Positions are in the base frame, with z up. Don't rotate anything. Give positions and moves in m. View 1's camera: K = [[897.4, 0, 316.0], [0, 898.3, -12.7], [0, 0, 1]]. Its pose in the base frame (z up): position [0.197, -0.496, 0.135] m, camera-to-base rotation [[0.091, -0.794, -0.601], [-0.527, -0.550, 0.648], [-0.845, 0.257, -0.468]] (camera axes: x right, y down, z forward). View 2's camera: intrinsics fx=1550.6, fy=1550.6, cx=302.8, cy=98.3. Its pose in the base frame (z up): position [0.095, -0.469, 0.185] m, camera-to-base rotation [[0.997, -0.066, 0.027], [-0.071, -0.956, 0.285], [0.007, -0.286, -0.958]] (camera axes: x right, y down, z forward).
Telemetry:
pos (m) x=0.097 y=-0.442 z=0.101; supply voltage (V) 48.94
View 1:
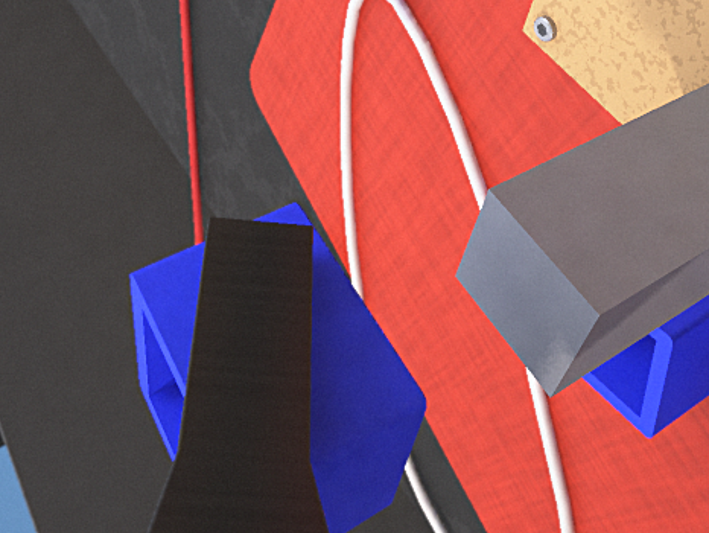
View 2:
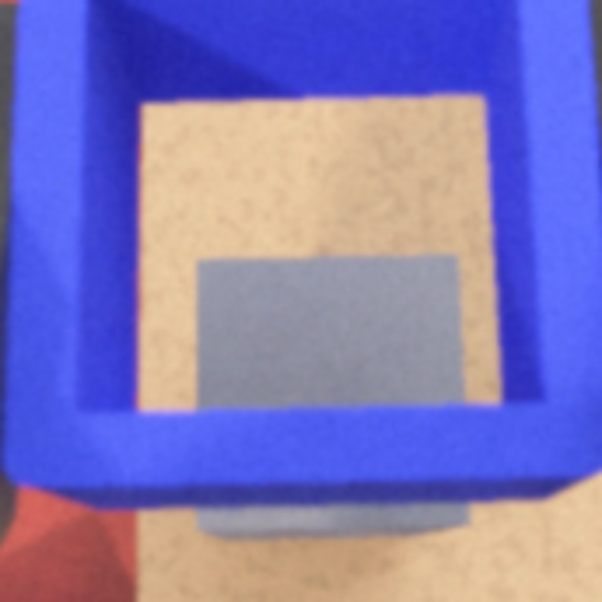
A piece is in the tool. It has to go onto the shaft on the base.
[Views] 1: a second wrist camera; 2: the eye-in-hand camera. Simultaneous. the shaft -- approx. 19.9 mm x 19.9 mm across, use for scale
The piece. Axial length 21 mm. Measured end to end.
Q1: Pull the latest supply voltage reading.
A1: 48.94 V

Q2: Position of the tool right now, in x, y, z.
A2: x=0.097 y=-0.442 z=0.101

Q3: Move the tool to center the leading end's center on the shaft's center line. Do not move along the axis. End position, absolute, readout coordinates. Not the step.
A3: x=0.098 y=-0.447 z=0.101
